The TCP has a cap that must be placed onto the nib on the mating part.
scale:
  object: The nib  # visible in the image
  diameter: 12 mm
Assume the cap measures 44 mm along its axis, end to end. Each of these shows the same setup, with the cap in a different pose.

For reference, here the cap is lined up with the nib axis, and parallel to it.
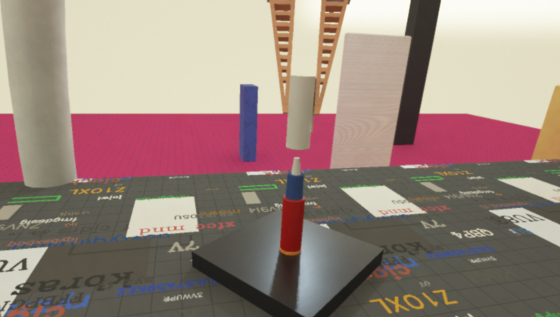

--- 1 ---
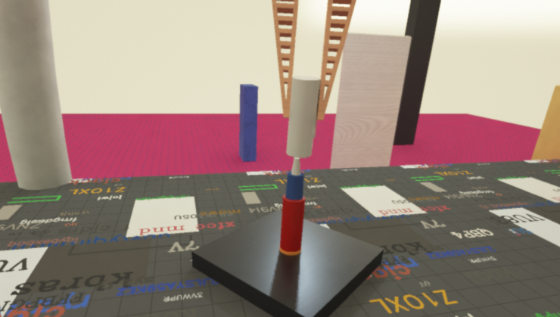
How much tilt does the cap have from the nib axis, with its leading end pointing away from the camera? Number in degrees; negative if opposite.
5
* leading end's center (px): (298, 153)
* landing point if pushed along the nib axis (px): (298, 164)

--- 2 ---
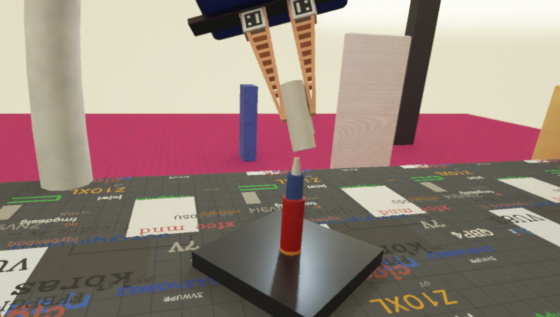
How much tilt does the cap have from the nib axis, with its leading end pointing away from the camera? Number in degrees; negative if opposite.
-15
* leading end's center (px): (304, 149)
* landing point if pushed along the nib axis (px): (304, 156)

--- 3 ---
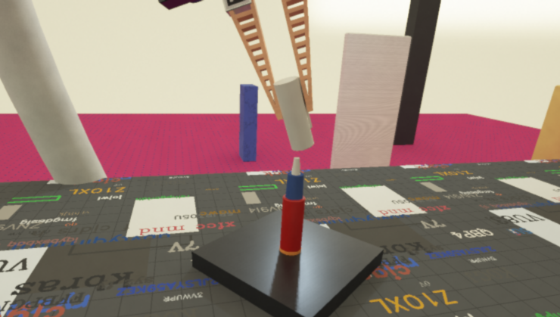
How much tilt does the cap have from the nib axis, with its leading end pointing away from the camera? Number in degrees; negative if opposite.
9
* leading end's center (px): (302, 145)
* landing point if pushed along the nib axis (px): (302, 155)
